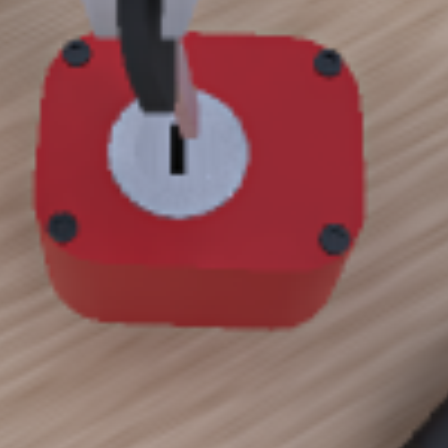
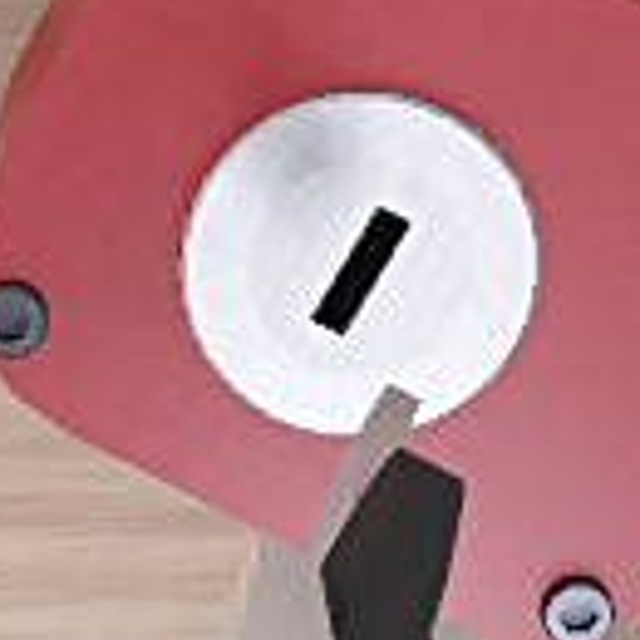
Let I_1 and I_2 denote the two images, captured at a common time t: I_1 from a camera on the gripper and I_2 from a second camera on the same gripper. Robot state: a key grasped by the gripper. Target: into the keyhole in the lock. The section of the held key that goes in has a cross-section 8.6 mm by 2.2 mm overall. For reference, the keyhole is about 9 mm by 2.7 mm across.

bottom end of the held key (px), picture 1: x=192, y=118
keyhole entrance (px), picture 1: x=178, y=148
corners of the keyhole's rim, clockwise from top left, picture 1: x=171, y=124, x=186, y=124, x=185, y=174, x=169, y=173
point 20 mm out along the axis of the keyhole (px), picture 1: x=181, y=96
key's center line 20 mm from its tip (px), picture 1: x=174, y=66
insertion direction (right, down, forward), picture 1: [0.00, 0.49, 0.87]
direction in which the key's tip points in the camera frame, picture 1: [0.16, 0.42, 0.89]
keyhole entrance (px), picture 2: x=360, y=271
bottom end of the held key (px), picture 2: x=380, y=427
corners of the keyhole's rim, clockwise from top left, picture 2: x=378, y=203, x=413, y=222, x=343, y=338, x=308, y=319
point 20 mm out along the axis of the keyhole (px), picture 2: x=384, y=373
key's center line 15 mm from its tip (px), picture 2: x=352, y=522
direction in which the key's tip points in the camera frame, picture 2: [0.15, -0.35, 0.93]
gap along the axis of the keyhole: 19 mm
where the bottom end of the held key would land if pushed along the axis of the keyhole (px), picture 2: x=358, y=324
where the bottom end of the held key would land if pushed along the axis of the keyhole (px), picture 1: x=188, y=167
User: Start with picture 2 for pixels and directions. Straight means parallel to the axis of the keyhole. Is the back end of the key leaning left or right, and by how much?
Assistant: Left, 10°
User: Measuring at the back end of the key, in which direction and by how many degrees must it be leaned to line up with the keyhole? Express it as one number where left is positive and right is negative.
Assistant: -10°
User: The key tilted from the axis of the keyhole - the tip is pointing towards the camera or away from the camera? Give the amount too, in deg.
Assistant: 3° away
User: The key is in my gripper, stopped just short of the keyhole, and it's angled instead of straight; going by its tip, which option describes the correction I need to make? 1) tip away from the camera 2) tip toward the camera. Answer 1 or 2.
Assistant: 2
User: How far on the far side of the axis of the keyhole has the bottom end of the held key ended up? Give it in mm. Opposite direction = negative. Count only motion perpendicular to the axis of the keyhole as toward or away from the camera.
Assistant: 4
